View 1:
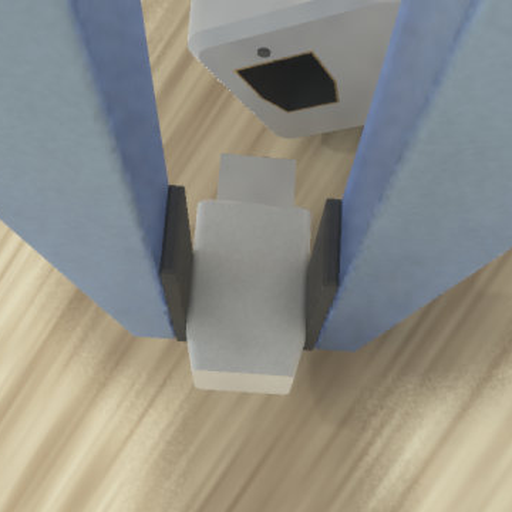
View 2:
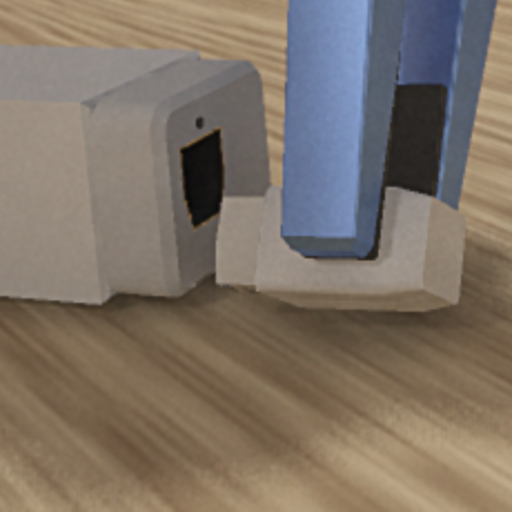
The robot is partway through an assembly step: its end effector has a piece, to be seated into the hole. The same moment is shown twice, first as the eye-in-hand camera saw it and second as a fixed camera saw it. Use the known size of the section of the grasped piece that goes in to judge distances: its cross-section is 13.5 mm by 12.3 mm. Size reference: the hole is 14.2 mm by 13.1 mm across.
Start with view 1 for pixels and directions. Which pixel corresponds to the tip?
[257, 174]
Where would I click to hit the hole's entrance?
[293, 85]
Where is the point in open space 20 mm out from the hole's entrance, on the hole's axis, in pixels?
[287, 201]
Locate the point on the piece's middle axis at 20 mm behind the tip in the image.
[249, 284]
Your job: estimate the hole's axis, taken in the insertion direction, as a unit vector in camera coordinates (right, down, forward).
[0.04, -0.97, 0.23]
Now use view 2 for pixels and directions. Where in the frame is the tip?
[234, 246]
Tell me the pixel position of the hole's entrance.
[204, 179]
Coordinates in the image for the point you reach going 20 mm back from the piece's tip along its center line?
[347, 249]
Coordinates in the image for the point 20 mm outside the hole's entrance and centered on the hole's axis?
[311, 185]
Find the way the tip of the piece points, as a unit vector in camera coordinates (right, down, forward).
[-0.95, 0.03, 0.32]
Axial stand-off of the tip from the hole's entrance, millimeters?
10.6 mm
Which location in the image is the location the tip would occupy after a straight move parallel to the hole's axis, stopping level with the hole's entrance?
[176, 242]
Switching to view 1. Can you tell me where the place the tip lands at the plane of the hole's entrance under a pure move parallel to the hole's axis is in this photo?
[260, 118]
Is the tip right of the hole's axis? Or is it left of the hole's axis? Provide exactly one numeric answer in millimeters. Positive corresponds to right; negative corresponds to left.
-5.1
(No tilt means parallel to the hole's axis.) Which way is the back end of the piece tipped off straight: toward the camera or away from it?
The back end is tipped toward the camera.
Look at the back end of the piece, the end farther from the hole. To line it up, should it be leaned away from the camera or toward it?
Away
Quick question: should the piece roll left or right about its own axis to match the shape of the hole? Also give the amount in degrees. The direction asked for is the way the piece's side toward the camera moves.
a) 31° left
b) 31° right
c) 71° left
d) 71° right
a
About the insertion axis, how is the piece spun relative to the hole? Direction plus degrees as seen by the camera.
CW 31°
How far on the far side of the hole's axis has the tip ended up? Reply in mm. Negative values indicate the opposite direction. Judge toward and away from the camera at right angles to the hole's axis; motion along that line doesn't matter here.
11.6
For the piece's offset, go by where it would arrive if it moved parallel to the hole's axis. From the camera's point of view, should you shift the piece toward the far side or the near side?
The near side
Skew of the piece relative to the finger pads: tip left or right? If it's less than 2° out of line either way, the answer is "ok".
ok
